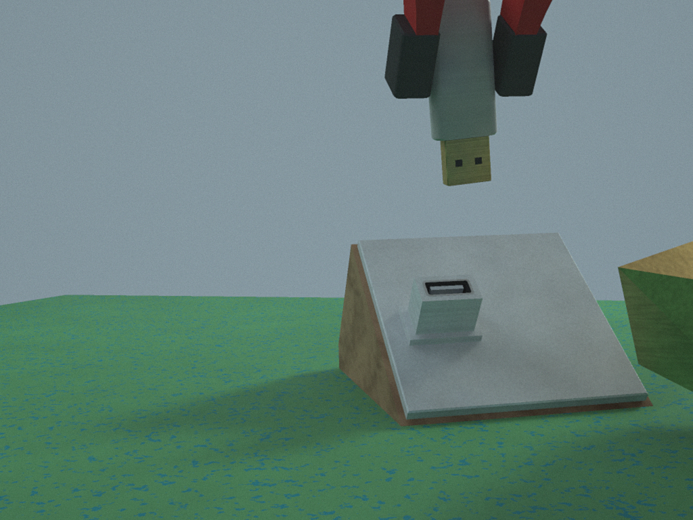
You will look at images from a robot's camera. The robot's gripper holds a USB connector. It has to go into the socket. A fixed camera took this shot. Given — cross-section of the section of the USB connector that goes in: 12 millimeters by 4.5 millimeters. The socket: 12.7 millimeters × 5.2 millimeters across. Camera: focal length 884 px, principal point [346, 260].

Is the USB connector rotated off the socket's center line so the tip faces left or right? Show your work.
Tip at [467, 182]
30 mm back along its center line: [460, 66]
If it were straight, that would be at [489, 81]
The difference has a component of 33.4 px left
At about 4.06 px/mm, that's 33.4 / 4.06 = 8.2 mm
Its tail end leans asin(8.2 / 30) = 16° that way, so its tip points right
Final answer: right

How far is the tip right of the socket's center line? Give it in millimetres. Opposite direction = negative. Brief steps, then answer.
Tip at [467, 182], socket at [448, 287]
Gap along the axis ≈ 33.4 mm
Pushed straight in, it lands at [445, 277]
Its miss has a component of 4.4 px left
Scale that way ≈ 3.53 px/mm
Offset = 4.4 / 3.53 = 1.2 mm
Final answer: -1.2

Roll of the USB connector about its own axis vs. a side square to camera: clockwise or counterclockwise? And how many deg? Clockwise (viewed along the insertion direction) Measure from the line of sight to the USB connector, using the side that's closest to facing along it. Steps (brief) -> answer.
Across its tip, its midline runs from [445, 185] to [488, 179]
Square to the camera, that would run from [444, 184] to [490, 181]
So it's rolled about 18° counterclockwise
Final answer: counterclockwise, 18°

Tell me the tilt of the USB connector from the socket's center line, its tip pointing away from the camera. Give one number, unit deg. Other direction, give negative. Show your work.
If it were straight, the USB connector would be seen about 56° from end-on
It's seen about 81° from end-on
Its tail end leans 81 - 56 = 25° away from the camera, so its tip points towards the camera
Final answer: -25

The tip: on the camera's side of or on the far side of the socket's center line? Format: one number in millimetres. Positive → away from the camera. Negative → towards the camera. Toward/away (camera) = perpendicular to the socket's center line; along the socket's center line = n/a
+4.1

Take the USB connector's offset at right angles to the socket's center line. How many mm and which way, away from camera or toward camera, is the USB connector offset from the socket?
4.1 mm away from the camera.

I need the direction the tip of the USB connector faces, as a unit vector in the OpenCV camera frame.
[0.09, 0.97, 0.23]
